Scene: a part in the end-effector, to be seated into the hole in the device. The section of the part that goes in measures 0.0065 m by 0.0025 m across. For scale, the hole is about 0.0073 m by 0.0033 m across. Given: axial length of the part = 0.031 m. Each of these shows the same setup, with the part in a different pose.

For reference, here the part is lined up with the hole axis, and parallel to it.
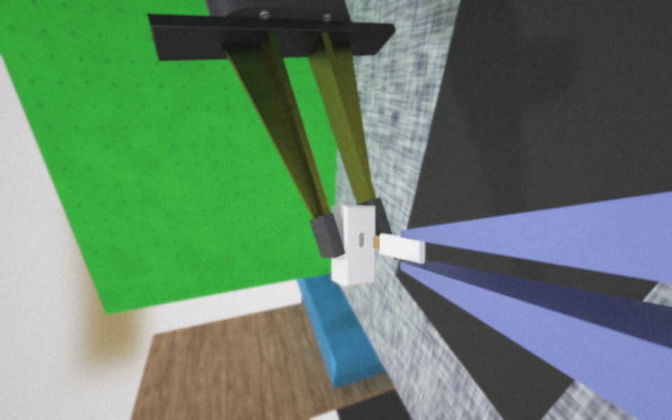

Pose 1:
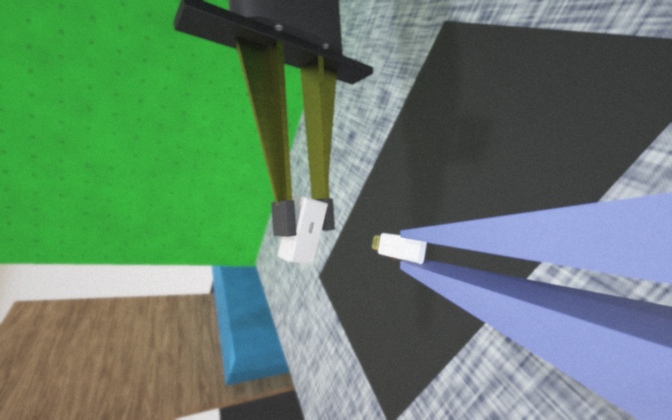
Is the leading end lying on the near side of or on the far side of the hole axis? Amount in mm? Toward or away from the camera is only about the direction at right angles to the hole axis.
Near side, 1.3 mm

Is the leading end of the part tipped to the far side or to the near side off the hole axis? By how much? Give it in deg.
Far side, 14°
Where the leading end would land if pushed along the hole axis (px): (310, 224)
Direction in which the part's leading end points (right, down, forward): [-0.43, 0.00, 0.90]

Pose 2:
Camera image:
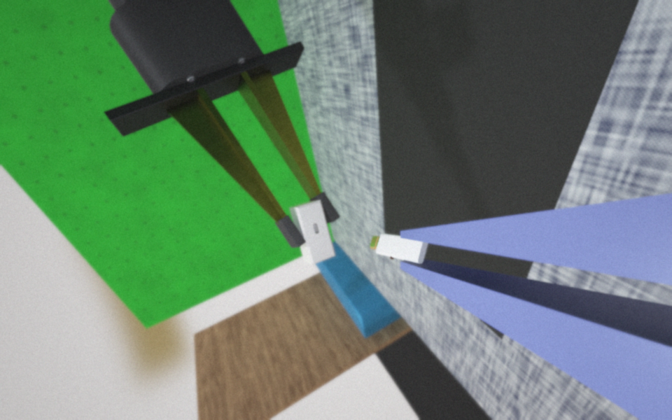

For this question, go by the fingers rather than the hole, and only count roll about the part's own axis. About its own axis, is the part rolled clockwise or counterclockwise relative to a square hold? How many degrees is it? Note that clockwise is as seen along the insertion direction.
Clockwise, 20°

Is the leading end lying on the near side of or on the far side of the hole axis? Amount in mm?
Far side, 3.6 mm

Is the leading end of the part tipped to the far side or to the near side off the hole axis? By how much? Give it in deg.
Near side, 3°
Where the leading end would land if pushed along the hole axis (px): (320, 232)
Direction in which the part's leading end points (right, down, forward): [-0.48, -0.01, 0.88]

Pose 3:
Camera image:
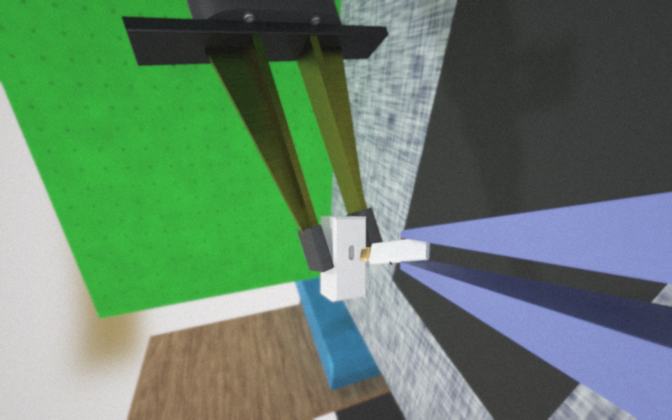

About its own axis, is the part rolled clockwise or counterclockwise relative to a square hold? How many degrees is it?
Clockwise, 30°

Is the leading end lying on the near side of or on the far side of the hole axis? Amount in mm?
Near side, 1.3 mm

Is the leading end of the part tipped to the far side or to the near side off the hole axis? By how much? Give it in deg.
Near side, 18°
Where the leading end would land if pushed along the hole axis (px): (349, 251)
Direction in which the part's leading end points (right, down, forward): [-0.73, 0.19, 0.66]
